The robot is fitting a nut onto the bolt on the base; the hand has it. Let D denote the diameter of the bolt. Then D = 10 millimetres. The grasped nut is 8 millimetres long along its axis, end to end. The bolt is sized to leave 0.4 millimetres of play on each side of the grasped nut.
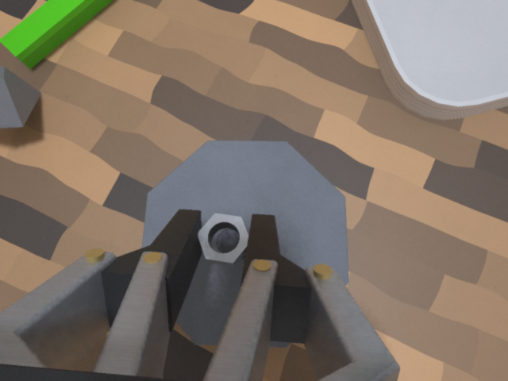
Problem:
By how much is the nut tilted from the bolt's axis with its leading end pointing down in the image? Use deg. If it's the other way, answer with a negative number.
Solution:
6
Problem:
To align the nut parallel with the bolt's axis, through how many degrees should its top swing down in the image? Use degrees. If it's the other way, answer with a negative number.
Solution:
6
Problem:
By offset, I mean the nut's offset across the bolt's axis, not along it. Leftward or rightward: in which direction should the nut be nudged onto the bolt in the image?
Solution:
Rightward
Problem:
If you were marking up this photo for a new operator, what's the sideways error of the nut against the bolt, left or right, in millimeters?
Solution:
Left, 1.0 mm
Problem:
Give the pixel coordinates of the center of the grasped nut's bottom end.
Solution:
(226, 242)
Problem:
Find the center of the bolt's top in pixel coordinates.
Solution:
(229, 241)
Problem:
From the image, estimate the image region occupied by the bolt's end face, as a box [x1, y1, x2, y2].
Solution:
[216, 228, 242, 255]
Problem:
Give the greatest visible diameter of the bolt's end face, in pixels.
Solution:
27 px
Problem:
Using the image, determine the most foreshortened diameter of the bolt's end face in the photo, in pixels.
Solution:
26 px
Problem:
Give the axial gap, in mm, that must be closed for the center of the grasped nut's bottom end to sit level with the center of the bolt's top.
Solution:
Hard to tell when looking along the axis: about 0 to 8 mm. A side view would help.
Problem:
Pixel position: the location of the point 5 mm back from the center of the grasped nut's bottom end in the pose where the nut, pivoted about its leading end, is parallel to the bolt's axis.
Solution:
(224, 241)
